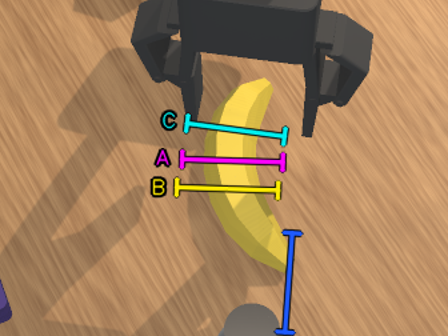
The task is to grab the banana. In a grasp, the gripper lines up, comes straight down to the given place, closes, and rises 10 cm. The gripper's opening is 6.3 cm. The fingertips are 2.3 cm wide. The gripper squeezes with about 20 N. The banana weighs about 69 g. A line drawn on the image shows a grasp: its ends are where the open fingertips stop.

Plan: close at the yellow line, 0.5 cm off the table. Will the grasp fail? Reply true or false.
false
